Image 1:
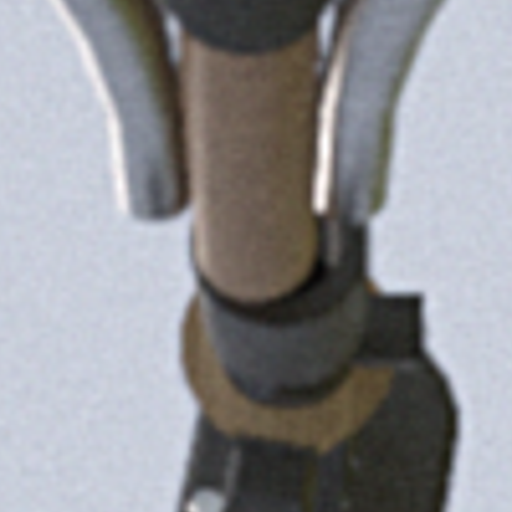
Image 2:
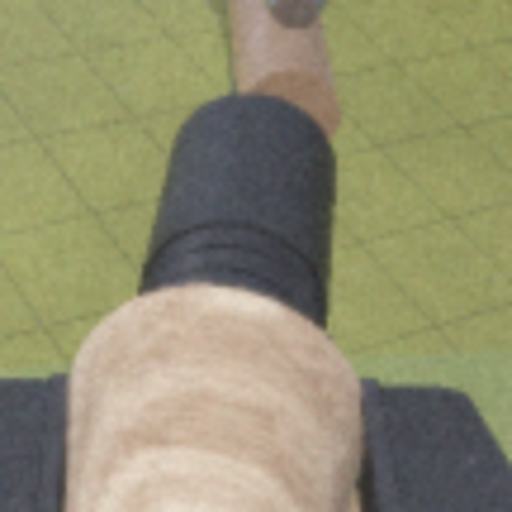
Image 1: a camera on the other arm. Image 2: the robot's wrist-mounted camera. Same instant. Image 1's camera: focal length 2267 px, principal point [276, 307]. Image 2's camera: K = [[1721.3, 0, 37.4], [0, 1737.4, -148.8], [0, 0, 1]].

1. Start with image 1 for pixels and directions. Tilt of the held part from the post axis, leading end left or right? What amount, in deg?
Left, 2°
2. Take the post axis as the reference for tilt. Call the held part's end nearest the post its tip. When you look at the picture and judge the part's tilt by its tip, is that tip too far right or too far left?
The tip is too far left.
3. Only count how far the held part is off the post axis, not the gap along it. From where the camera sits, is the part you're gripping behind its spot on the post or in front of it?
Behind
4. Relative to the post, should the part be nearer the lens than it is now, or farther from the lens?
Nearer
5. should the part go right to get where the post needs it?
no
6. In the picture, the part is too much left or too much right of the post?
Too much right
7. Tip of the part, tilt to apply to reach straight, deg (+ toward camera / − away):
-7°
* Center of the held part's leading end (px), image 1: [278, 240]
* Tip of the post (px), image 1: [254, 244]
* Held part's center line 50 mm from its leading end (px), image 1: [290, 376]
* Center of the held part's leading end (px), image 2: [253, 165]
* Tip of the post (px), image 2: [289, 115]
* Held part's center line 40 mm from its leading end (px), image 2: [209, 456]
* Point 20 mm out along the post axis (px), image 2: [306, 230]
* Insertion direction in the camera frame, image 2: [0.07, -0.34, 0.94]
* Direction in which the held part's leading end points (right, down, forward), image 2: [0.19, -0.34, 0.92]
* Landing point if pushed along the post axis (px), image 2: [249, 127]
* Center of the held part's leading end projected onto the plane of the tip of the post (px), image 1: [278, 204]
